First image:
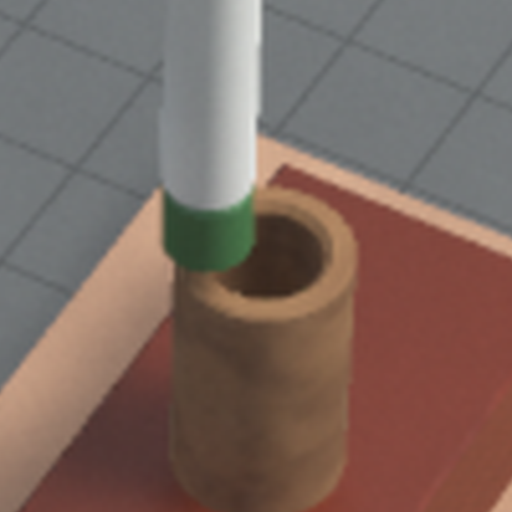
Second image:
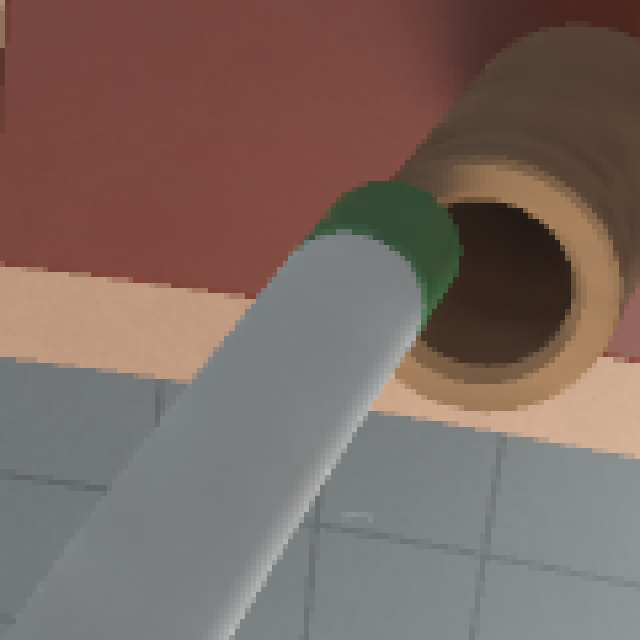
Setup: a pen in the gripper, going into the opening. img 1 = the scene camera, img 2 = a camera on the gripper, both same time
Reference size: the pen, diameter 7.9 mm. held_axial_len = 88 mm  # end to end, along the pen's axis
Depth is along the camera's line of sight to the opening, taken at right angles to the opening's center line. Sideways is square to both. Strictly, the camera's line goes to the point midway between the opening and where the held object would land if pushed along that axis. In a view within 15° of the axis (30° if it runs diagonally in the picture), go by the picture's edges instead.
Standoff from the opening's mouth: 2.9 mm
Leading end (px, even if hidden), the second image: (393, 241)
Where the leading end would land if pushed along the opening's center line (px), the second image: (408, 222)
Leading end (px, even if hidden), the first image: (206, 246)

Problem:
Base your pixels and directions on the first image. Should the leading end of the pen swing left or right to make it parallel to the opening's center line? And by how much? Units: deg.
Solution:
0.0 deg
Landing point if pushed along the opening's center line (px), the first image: (205, 269)
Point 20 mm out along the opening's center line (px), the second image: (382, 446)
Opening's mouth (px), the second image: (479, 289)
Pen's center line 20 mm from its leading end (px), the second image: (281, 396)
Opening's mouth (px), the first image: (265, 249)

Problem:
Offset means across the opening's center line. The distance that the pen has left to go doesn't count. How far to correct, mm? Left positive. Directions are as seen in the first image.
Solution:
-5.0 mm

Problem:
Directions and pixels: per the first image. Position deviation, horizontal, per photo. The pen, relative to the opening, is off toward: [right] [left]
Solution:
Left
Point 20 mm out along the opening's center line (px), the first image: (271, 86)
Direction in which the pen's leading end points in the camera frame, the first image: [0.00, 0.63, 0.78]

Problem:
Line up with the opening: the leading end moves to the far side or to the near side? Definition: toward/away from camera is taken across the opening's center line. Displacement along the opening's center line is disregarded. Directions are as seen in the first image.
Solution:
Far side
